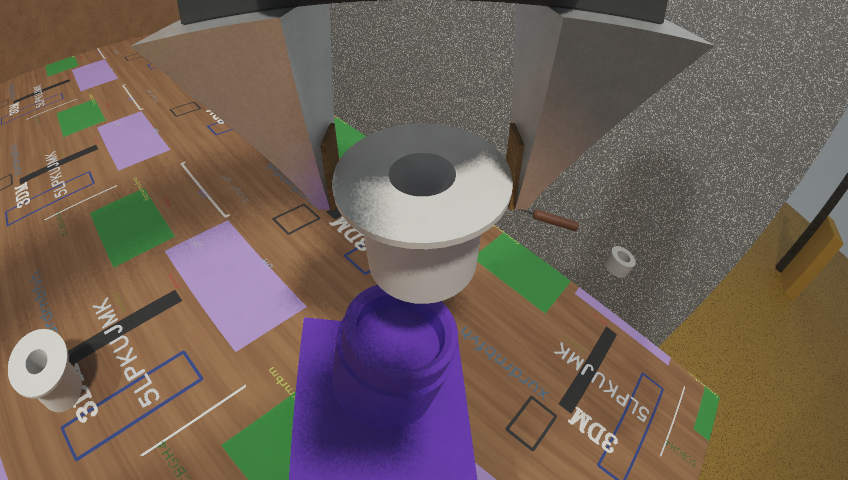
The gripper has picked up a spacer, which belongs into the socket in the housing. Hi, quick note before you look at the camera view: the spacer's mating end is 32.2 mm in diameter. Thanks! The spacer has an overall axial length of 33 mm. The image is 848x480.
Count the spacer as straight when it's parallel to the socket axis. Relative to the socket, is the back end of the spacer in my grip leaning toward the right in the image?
No

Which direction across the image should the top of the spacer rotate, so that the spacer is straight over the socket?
Right

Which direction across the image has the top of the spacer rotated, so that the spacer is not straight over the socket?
Left

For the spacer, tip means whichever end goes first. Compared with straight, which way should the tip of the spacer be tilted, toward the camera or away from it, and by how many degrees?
Toward the camera, 9°

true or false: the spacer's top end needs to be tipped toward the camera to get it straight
false

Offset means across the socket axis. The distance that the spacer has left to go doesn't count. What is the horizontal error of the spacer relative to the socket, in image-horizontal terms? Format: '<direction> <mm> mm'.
left 0.8 mm
